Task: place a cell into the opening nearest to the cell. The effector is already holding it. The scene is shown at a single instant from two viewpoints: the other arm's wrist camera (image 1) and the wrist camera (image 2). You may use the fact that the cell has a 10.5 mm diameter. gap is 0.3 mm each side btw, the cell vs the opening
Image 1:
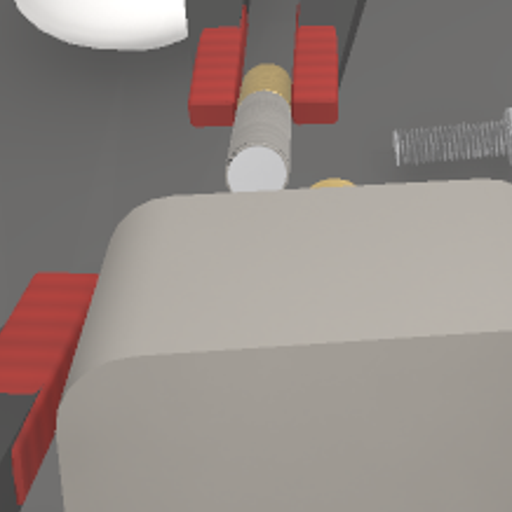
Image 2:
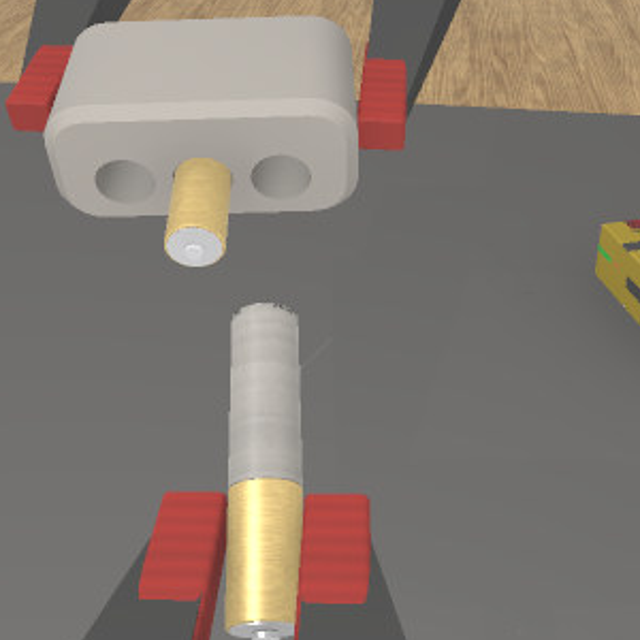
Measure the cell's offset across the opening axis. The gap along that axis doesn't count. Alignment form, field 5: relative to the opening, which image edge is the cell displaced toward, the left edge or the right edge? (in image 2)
Left edge
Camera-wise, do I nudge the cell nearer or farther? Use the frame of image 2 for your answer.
nearer
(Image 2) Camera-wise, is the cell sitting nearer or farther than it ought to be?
farther
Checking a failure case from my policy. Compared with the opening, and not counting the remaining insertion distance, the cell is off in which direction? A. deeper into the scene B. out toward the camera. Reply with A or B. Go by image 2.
A
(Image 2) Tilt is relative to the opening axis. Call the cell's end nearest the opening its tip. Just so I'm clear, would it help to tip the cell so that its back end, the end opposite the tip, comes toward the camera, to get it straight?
Yes
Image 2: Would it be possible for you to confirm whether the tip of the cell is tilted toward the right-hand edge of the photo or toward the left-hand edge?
It is tilted toward the left-hand edge.
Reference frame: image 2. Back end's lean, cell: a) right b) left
a
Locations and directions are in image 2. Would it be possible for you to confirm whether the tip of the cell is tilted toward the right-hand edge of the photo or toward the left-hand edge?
It is tilted toward the left-hand edge.
